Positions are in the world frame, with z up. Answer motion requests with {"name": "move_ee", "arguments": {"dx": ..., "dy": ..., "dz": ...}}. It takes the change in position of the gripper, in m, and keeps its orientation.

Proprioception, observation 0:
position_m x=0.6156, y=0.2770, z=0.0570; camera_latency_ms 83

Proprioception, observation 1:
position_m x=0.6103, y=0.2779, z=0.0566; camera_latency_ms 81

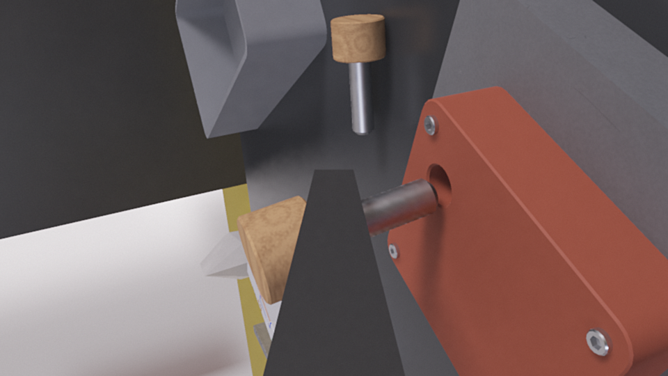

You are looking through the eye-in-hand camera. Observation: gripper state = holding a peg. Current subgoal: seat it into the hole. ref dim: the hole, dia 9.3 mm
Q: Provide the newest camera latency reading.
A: 81 ms

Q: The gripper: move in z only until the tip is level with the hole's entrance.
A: {"name": "move_ee", "arguments": {"dx": 0.0000, "dy": 0.0000, "dz": -0.0014}}

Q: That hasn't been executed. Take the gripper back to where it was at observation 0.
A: {"name": "move_ee", "arguments": {"dx": 0.0053, "dy": -0.0009, "dz": 0.0004}}
